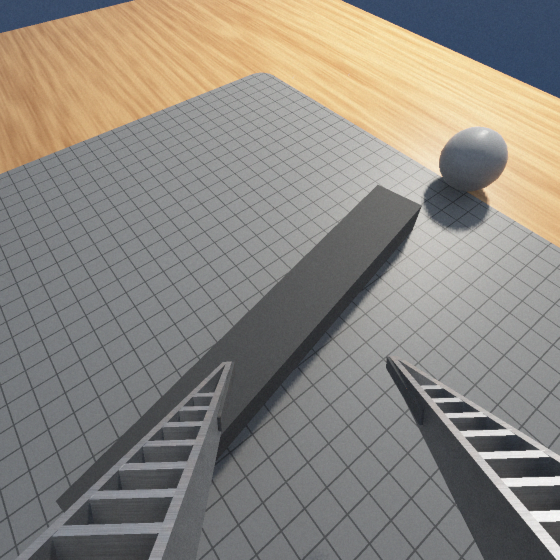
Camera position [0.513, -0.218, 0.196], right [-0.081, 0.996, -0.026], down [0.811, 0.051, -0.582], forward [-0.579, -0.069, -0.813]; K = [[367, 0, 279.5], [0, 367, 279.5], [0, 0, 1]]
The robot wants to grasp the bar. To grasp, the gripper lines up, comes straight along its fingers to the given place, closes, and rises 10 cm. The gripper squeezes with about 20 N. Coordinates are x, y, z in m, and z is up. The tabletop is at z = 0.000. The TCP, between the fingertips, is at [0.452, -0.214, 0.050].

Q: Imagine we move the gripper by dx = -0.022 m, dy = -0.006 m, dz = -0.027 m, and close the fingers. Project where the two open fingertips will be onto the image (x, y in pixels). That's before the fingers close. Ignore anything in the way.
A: [236, 346] and [359, 342]

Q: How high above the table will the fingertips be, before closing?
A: 0.023 m

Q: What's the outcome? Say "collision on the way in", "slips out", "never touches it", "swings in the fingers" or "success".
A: collision on the way in
